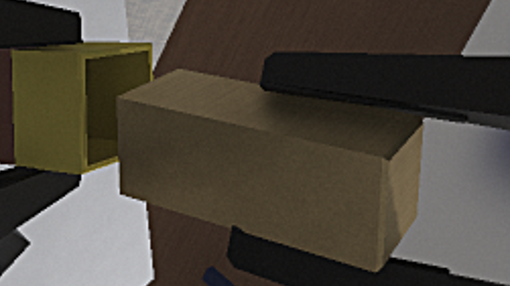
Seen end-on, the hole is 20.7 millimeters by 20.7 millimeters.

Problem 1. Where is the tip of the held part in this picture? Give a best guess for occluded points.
(147, 128)
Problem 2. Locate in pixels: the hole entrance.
(120, 104)
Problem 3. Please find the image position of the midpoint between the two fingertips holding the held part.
(248, 155)
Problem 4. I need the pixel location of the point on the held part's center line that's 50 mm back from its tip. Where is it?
(383, 186)
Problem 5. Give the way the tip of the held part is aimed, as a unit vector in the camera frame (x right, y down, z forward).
[-0.88, -0.13, 0.46]
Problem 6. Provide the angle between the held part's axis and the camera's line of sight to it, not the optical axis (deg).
55 degrees
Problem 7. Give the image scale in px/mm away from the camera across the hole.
3.1
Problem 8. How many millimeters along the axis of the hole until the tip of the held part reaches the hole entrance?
6.4 mm
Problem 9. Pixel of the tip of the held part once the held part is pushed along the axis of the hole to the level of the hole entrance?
(121, 125)
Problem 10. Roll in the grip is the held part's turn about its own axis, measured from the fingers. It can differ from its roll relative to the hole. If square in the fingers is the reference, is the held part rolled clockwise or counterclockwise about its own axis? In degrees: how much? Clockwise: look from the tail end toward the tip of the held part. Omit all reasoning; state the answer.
Counterclockwise, 30 degrees
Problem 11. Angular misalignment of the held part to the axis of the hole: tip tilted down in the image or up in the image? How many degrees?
Up, 7 degrees
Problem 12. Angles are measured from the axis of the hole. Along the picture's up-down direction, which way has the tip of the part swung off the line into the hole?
Upward
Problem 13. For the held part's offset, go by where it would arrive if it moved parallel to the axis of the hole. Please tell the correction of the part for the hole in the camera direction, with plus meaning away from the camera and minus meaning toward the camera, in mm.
-1.2 mm
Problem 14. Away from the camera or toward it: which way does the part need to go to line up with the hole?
toward
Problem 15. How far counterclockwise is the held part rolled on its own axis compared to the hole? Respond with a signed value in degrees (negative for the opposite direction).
9
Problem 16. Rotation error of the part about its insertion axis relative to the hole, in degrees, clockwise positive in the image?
-9
